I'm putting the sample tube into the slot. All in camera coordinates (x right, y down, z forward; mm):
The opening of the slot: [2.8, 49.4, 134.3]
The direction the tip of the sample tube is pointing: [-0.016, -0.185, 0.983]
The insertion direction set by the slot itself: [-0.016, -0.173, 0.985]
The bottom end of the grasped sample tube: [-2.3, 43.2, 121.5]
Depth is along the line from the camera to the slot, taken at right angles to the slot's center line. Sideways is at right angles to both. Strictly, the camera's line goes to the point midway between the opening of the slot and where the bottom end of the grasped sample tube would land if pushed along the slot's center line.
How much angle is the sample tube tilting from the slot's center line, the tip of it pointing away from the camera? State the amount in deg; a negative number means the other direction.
-0.7

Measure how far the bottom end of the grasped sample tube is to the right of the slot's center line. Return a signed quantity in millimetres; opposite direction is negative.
-5

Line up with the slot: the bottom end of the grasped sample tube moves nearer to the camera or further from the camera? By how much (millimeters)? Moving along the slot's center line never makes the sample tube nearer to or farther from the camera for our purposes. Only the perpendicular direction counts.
9 mm further
